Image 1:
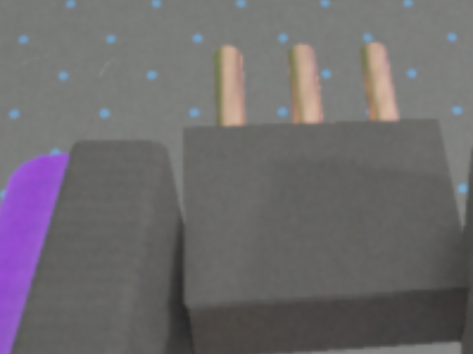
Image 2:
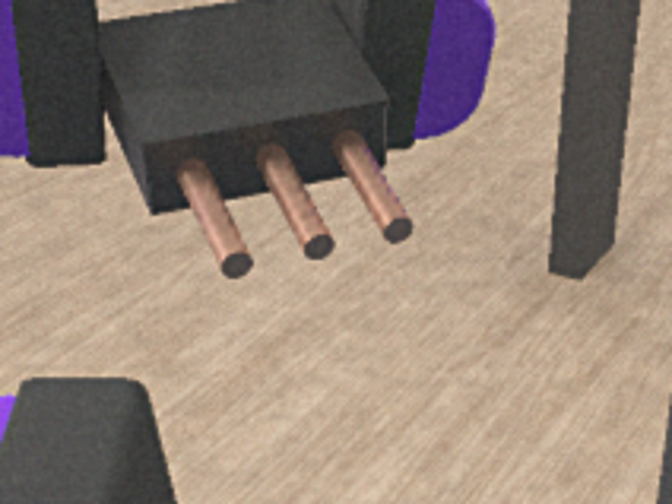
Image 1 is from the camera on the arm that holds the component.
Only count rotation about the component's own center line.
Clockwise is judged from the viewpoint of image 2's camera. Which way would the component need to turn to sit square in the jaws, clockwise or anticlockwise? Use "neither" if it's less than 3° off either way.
clockwise

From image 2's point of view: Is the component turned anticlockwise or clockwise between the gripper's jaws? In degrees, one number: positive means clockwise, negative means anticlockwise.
-4

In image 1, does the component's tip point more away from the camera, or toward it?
away

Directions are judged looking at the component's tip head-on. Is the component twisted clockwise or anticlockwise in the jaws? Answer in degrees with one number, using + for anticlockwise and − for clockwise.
4

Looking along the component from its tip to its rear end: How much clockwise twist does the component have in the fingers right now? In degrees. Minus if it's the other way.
-4
